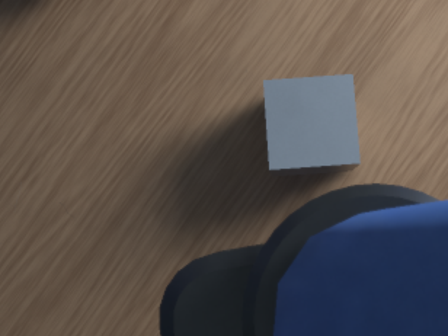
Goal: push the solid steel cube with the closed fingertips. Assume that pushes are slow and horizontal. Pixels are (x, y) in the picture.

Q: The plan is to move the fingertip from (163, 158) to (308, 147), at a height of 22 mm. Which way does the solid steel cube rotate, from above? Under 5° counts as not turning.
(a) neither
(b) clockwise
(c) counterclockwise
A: c

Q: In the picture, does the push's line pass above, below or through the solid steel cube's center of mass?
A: Below it

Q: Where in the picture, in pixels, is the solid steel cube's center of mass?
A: (310, 127)

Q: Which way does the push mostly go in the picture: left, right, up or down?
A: right
